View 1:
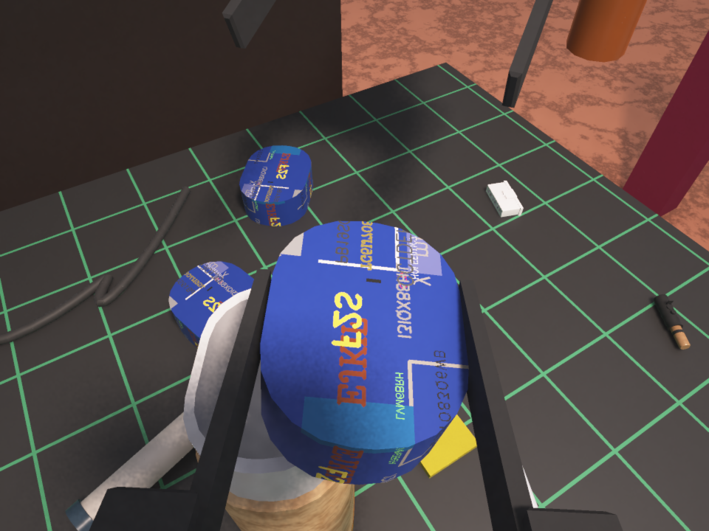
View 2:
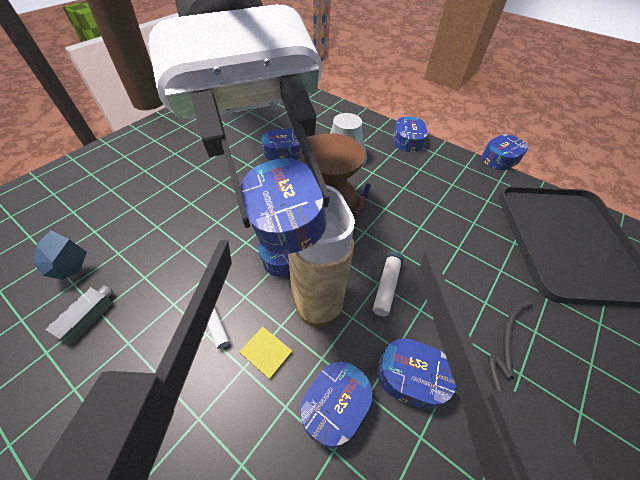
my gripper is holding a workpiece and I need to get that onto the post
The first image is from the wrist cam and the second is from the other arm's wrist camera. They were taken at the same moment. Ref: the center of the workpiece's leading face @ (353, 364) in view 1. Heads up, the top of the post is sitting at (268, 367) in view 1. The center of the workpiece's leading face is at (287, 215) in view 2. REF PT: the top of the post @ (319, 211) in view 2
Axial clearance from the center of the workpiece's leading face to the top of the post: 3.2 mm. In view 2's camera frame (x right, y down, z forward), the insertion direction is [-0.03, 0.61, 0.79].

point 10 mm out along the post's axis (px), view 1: (263, 348)
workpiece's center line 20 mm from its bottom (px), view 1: (365, 323)
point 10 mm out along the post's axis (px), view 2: (320, 201)
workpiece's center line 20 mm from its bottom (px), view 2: (281, 195)
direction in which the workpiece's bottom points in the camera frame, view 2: [0.10, 0.56, 0.82]
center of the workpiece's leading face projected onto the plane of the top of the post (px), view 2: (287, 219)
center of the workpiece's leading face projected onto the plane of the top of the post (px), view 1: (353, 370)
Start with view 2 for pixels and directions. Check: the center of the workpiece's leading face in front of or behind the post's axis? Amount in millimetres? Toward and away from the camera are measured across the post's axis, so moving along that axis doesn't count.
in front, 6.3 mm
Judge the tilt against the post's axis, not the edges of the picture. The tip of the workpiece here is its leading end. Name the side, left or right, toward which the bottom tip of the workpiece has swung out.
right
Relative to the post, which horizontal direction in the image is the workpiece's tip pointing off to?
Right
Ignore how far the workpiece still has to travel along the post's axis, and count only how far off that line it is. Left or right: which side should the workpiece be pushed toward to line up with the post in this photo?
right
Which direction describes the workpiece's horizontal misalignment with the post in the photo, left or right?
Left
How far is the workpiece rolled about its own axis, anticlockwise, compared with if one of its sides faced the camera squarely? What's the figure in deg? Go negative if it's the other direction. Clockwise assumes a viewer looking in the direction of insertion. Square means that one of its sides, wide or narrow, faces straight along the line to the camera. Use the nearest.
+3
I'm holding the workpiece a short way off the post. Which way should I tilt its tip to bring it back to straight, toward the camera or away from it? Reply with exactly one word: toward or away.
toward
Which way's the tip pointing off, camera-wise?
Away from the camera.
